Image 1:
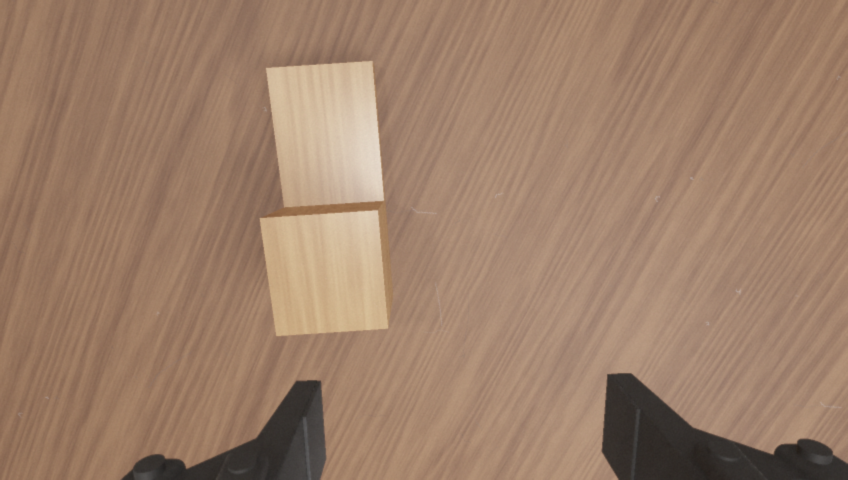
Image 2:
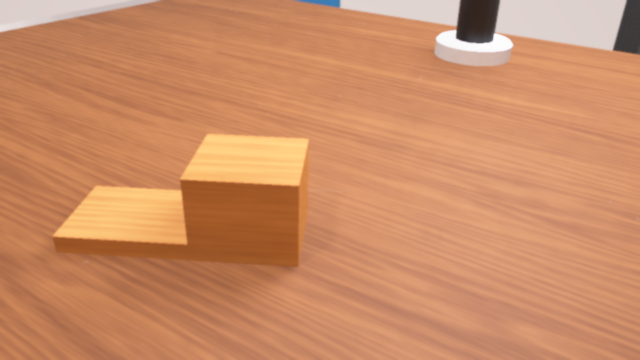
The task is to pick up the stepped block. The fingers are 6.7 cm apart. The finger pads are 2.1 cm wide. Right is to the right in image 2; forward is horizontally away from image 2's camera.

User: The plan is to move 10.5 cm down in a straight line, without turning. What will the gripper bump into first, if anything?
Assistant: Nothing
